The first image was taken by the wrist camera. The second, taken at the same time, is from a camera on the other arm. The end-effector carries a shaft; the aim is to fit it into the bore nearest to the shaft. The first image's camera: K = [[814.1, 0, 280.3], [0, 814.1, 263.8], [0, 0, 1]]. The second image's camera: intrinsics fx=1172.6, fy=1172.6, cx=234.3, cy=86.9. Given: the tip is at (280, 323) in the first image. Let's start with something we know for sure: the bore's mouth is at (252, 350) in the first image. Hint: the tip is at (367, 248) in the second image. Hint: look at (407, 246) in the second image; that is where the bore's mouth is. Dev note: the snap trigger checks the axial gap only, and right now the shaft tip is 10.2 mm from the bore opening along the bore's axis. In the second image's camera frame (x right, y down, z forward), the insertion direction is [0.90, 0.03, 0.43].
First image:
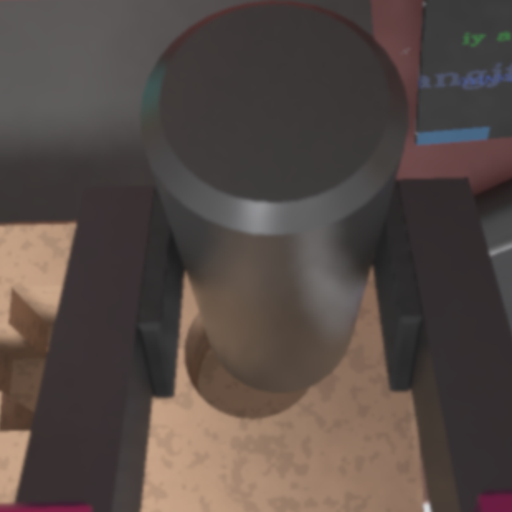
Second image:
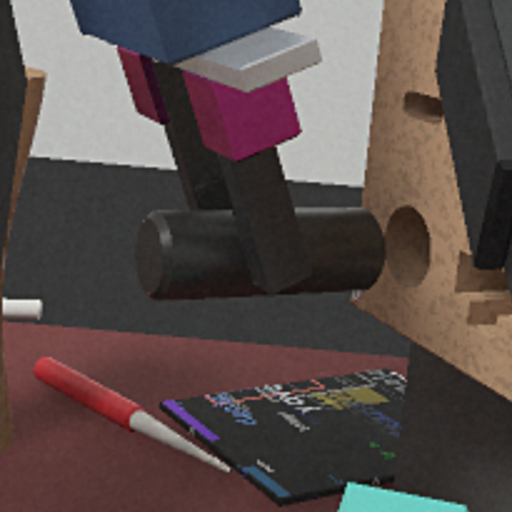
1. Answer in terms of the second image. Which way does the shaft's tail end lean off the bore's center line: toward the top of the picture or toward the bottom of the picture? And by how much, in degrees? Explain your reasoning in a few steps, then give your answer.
Tip at (367, 248)
50 mm back along its center line: (208, 254)
If it were straight, that would be at (208, 254)
The difference has a component of 0.0 px toward the top of the picture
At about 3.77 px/mm, that's 0.0 / 3.77 = 0.0 mm
Its tail end leans asin(0.0 / 50) = 0° that way
Final answer: 0°
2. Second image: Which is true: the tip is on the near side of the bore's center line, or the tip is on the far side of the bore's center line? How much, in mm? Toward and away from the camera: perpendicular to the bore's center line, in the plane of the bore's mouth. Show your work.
The second image: tip at (367, 248), bore at (407, 246)
The first image: tip at (280, 323), bore at (252, 350)
Let g be the gap along the axis, d the offset away from the second image's camera, and s the offset downward in the second image
s ≈ 0.1 mm
In the second image it looks 11.4 mm out along the axis: 0.83 g + 0.56 d = 11.4
In the first image it looks 5.1 mm across the axis (right is positive): 0.99 d - 0.16 s = 5.1
Solving: g = 10.2 mm, d = 5.2 mm
Final answer: 5.2 mm to the far side
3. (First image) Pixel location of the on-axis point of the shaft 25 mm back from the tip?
(278, 270)
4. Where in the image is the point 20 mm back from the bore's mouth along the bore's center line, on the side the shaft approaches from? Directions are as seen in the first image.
(247, 316)
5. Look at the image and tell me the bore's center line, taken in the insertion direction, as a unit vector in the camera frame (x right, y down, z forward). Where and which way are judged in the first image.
[0.01, 0.35, 0.94]
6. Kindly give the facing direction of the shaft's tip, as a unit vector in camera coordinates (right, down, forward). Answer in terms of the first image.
[0.01, 0.35, 0.94]
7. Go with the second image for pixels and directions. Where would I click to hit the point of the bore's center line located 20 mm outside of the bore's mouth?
(347, 249)
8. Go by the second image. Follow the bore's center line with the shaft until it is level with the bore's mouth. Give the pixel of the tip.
(397, 247)
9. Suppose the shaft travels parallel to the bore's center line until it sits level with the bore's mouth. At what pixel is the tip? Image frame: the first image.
(280, 340)
